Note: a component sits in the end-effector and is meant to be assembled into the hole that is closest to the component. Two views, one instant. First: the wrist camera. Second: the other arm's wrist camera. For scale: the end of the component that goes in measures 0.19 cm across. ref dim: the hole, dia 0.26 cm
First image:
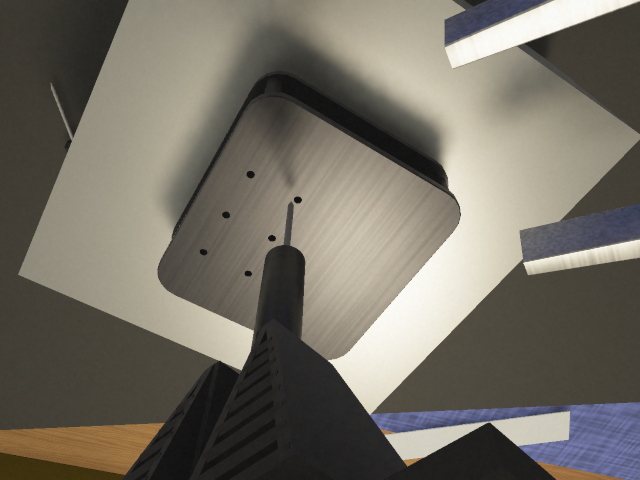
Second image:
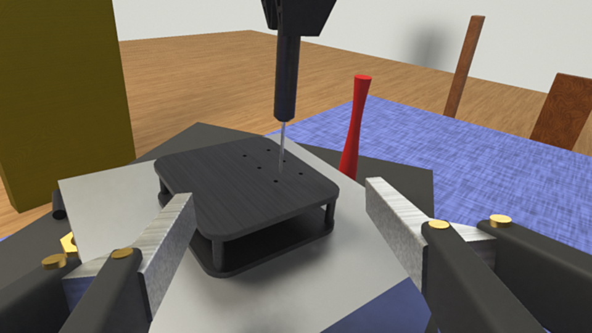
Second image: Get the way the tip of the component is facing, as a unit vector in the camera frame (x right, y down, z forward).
[-0.08, 0.88, 0.48]
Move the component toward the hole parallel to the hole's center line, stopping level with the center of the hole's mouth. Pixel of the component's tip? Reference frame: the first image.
(291, 195)
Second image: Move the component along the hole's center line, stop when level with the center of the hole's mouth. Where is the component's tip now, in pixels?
(279, 180)
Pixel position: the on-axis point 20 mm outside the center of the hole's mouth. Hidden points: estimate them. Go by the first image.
(295, 233)
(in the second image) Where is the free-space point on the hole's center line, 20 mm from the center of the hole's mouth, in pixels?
(277, 147)
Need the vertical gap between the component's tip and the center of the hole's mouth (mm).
4.1 mm
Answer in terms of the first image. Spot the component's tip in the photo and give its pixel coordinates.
(291, 201)
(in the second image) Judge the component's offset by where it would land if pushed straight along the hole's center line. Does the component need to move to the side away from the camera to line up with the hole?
No
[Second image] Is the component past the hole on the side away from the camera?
Yes
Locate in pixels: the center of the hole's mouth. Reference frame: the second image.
(275, 181)
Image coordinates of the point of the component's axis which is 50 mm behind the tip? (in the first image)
(280, 303)
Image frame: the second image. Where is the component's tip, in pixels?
(280, 173)
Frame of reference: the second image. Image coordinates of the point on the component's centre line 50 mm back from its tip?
(286, 81)
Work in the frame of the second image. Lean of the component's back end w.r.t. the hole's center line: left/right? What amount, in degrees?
0 degrees
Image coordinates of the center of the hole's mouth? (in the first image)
(297, 200)
